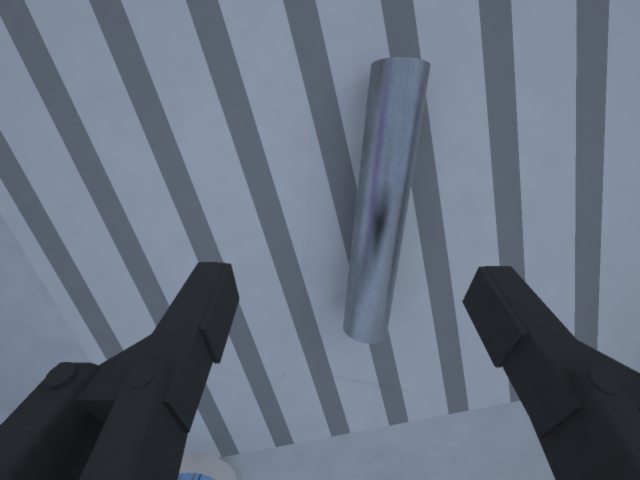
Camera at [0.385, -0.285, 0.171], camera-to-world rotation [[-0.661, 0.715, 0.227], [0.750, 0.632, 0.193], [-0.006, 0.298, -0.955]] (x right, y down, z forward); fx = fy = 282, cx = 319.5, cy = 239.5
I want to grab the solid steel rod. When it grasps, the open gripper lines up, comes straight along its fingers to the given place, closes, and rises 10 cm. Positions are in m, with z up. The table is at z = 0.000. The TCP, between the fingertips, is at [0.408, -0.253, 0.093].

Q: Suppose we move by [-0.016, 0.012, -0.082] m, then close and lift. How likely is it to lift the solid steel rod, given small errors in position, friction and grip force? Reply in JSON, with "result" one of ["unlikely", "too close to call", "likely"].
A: {"result": "likely"}

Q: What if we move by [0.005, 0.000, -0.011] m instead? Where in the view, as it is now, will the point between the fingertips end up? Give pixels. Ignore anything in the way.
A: [339, 279]

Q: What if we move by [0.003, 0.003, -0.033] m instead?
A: [345, 257]
